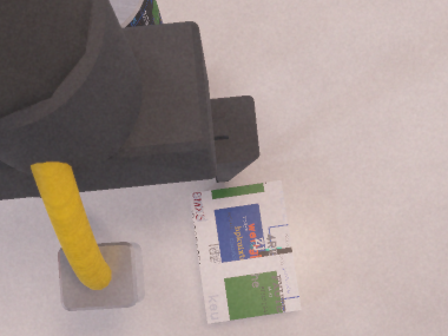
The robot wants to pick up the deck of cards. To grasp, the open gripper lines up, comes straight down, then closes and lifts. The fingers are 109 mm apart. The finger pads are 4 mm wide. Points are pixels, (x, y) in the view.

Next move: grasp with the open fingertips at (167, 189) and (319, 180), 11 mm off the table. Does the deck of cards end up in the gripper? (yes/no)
no
